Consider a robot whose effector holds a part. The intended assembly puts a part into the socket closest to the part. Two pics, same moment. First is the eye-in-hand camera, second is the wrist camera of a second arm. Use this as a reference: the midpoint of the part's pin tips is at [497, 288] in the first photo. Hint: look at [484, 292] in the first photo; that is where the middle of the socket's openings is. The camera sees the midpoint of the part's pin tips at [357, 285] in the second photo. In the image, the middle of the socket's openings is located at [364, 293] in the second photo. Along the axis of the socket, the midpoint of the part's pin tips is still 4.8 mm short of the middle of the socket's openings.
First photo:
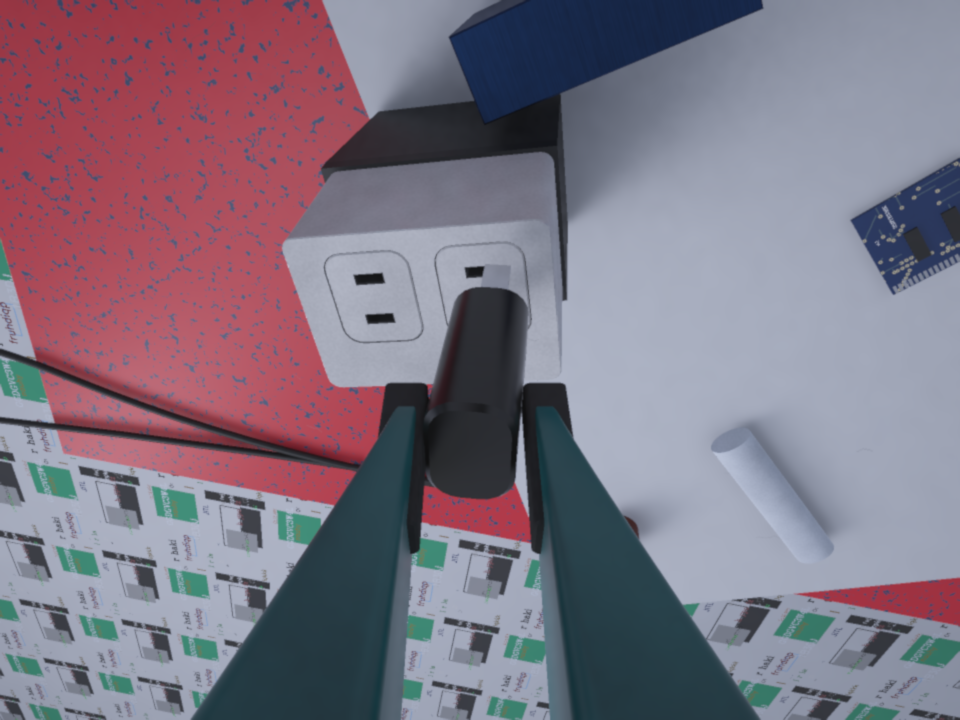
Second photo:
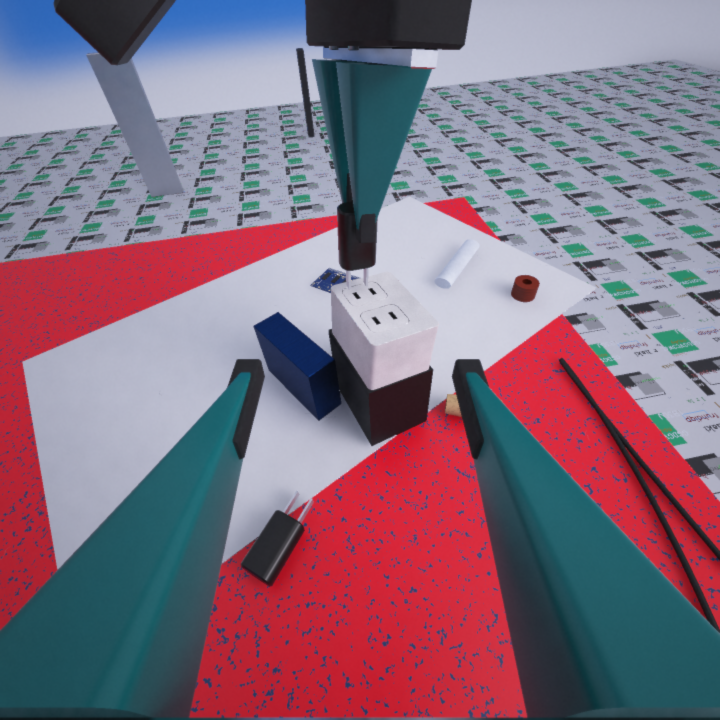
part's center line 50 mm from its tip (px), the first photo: [475, 424]
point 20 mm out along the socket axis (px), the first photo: [475, 338]
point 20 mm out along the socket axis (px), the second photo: [365, 269]
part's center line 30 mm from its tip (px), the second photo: [357, 248]
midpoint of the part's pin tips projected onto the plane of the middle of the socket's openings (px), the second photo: [357, 291]
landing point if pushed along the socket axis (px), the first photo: [498, 278]
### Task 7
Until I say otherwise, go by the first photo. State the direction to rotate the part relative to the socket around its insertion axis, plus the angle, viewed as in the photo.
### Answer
counterclockwise, 8°
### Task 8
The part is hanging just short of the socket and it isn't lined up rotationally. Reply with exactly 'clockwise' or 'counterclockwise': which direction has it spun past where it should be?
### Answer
clockwise
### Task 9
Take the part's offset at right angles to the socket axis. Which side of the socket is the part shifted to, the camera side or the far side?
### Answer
The camera side, 4.9 mm.
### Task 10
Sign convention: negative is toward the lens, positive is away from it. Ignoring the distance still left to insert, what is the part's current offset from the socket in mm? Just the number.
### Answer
-4.9
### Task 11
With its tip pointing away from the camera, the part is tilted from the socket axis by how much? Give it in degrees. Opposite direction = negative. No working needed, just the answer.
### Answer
1
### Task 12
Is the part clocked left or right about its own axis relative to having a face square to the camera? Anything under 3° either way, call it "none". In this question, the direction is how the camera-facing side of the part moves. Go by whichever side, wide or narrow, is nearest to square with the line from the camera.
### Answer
left
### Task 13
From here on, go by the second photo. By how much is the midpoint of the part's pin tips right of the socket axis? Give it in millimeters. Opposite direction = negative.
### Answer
-5.5
